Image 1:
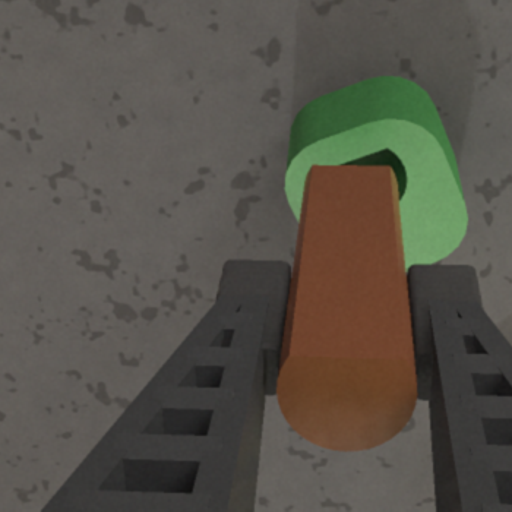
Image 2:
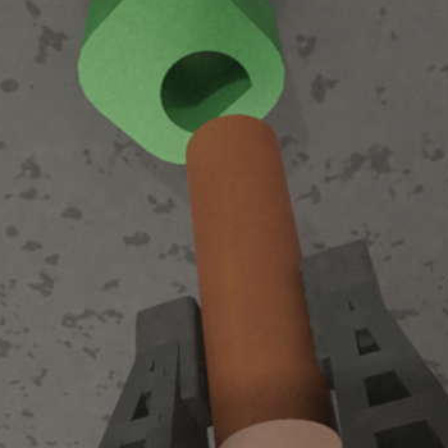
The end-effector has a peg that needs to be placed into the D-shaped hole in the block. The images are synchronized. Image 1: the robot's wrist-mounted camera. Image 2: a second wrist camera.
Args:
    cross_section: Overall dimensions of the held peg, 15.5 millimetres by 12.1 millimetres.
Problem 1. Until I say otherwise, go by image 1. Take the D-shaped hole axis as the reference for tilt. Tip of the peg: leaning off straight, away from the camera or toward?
Away
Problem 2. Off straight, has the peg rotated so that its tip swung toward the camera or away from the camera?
Away from the camera
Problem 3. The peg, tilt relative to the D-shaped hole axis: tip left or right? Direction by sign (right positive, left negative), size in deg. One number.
1
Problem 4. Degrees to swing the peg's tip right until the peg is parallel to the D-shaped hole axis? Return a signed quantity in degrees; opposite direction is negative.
-1
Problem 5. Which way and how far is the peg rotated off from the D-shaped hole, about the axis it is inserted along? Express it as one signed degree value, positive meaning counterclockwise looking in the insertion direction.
-22°
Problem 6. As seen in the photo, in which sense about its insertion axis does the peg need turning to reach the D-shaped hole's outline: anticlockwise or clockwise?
anticlockwise
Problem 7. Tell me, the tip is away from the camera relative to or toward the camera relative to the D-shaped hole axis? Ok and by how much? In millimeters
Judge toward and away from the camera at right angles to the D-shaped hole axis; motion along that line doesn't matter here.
Toward, 5.3 mm
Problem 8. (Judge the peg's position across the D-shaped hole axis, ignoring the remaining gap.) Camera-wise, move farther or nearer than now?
Farther
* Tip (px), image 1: x=350, y=190
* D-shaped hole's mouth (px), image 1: x=362, y=180
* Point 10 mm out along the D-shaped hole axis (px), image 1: x=363, y=210
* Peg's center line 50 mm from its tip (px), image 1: x=347, y=355
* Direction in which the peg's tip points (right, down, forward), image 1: [0.05, -0.32, 0.94]
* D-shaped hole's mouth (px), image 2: x=206, y=94
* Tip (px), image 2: x=232, y=152
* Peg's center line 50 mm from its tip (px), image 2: x=271, y=404
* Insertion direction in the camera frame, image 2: [0.03, -0.70, 0.71]
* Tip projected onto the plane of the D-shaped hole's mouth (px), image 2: x=229, y=114
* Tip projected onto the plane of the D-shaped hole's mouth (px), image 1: x=350, y=154
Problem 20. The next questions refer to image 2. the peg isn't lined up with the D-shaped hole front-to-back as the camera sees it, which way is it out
back, away from the camera
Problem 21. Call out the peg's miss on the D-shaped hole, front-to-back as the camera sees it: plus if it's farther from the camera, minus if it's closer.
+4.2 mm
